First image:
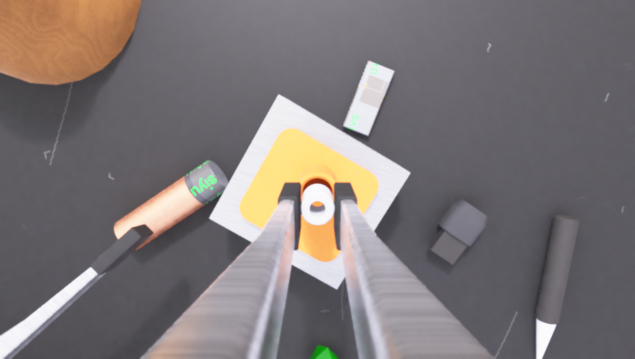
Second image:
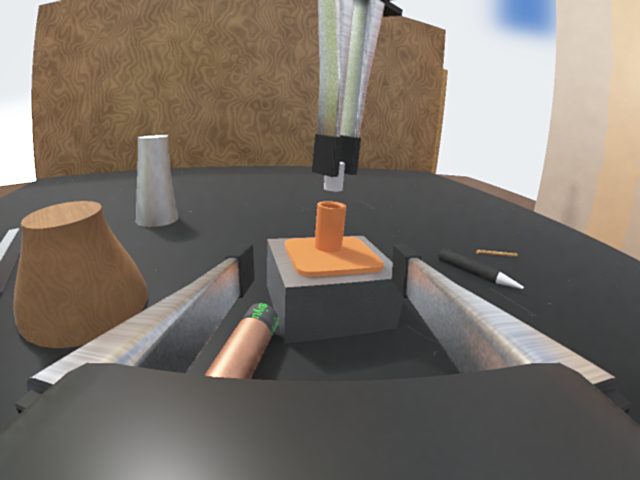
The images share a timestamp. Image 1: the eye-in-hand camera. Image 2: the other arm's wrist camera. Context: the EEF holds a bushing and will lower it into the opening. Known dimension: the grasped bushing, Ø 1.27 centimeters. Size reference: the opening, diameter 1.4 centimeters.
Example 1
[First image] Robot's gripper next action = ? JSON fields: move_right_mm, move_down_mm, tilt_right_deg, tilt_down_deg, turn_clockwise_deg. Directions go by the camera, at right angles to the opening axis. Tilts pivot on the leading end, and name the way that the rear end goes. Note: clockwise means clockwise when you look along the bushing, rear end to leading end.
{"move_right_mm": 0.0, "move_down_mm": 0.1, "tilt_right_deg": 0, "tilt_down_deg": 0, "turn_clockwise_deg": 0}
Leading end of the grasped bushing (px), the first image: (317, 199)
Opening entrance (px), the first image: (317, 193)
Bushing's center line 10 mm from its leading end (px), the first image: (317, 204)
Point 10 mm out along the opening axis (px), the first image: (317, 198)
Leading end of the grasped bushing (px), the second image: (333, 189)
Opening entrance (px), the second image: (331, 205)
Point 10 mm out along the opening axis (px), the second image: (333, 190)
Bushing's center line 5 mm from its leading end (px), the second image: (333, 182)
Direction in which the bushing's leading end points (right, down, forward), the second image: [-0.07, 0.93, 0.36]
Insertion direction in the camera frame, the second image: [-0.07, 0.93, 0.36]
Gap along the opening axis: 11 mm
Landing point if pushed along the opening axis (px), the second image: (331, 205)
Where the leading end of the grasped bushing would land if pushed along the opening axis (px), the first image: (317, 193)

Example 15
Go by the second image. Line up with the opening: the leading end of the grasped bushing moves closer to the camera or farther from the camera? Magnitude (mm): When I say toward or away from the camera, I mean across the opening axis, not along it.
0 mm
